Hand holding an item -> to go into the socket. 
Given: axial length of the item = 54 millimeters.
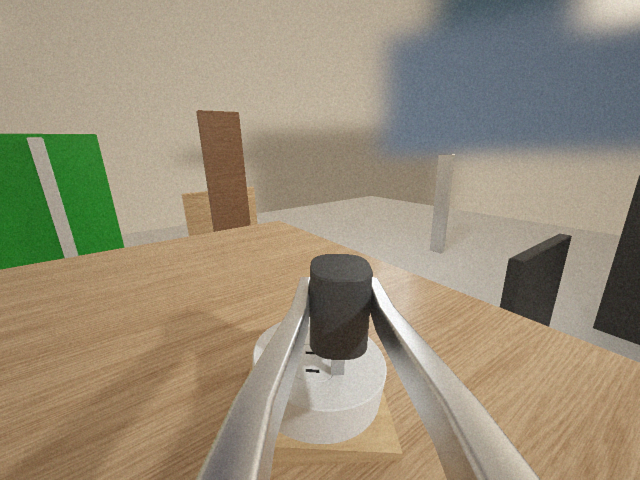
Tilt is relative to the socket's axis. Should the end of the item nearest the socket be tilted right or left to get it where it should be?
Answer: left
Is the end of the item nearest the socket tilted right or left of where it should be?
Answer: right
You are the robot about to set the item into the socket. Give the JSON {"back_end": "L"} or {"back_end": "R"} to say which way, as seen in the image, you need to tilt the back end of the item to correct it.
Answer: {"back_end": "R"}
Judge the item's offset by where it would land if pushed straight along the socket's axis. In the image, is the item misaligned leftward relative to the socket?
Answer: No
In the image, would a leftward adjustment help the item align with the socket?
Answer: Yes
